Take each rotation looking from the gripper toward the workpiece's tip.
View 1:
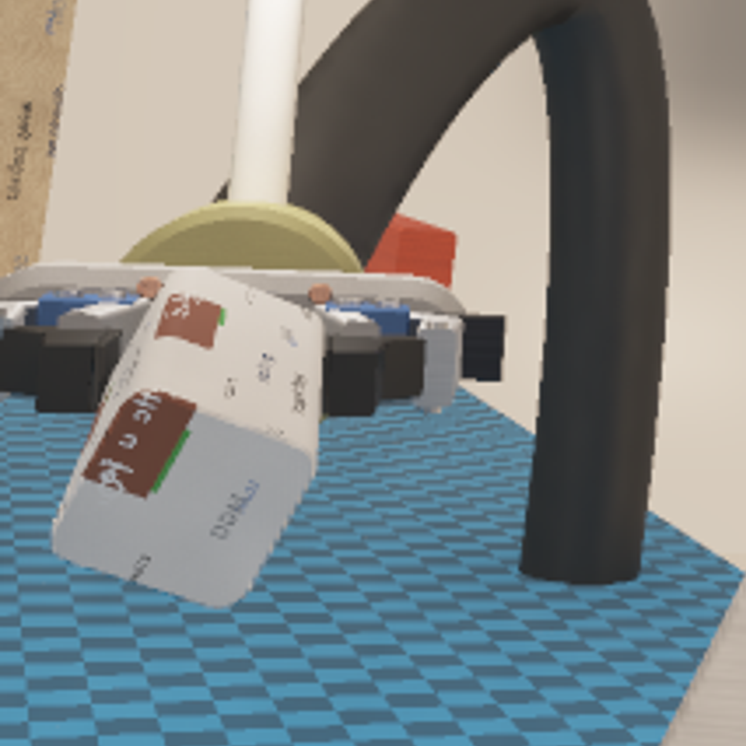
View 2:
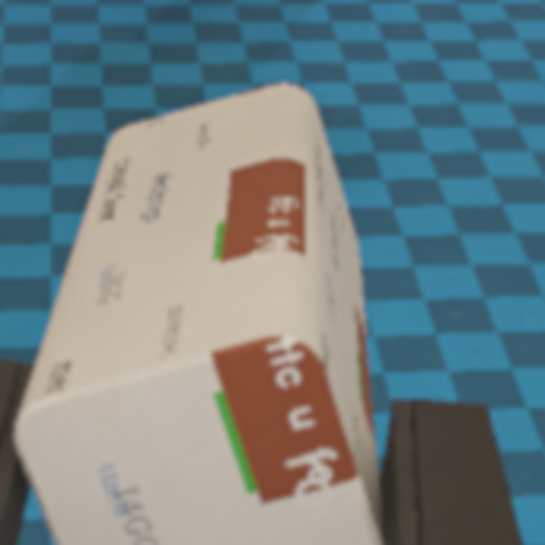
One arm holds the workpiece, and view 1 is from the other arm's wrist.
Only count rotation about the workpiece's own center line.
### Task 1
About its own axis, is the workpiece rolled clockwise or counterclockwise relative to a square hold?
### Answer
Counterclockwise
